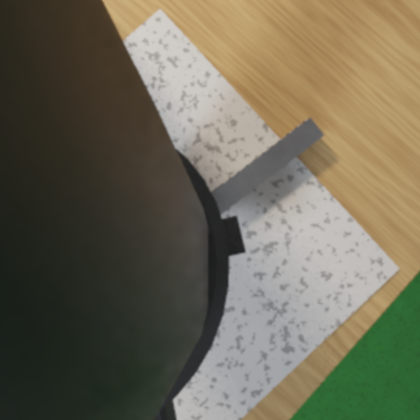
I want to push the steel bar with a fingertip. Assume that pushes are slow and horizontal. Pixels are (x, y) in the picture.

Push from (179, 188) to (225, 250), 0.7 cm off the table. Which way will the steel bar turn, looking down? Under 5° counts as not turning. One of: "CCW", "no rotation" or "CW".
CCW
